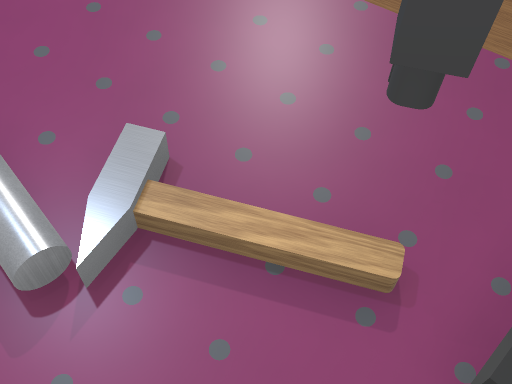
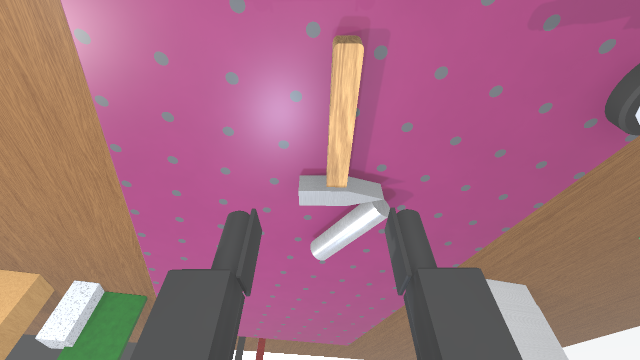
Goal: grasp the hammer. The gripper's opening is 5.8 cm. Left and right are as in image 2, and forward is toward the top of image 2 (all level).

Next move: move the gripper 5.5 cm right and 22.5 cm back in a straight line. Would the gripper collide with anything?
No.
